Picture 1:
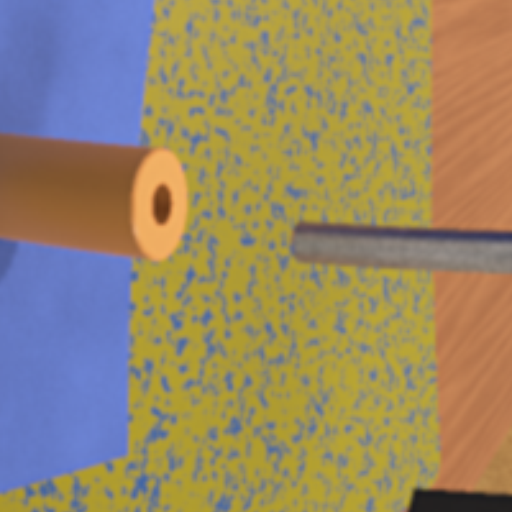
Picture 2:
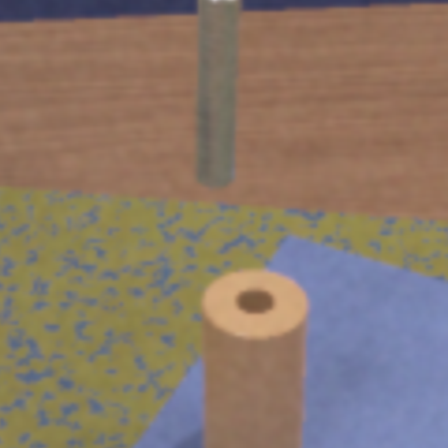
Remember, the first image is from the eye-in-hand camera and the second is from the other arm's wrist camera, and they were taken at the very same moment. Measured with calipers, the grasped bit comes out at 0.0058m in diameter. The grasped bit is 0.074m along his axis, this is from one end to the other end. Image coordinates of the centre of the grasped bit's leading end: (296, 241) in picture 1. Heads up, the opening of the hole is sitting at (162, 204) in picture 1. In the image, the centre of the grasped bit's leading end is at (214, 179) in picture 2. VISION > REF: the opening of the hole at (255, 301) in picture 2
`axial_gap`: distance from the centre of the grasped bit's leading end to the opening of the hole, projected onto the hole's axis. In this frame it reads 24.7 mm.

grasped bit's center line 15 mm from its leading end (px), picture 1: (401, 247)
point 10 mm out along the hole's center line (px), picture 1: (220, 210)
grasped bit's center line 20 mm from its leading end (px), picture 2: (217, 66)
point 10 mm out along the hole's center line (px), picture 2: (256, 252)
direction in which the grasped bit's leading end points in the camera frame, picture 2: [-0.15, 0.73, 0.66]
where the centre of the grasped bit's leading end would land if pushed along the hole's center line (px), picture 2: (215, 304)
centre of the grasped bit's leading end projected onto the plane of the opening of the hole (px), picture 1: (142, 225)
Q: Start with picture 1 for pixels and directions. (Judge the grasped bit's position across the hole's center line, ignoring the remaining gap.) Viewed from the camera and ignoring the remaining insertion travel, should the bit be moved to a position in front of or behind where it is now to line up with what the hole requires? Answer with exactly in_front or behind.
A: behind
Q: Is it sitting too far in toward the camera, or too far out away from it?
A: Too far in toward the camera
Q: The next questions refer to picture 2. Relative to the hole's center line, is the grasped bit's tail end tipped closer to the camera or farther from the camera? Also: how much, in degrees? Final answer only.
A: 0 deg
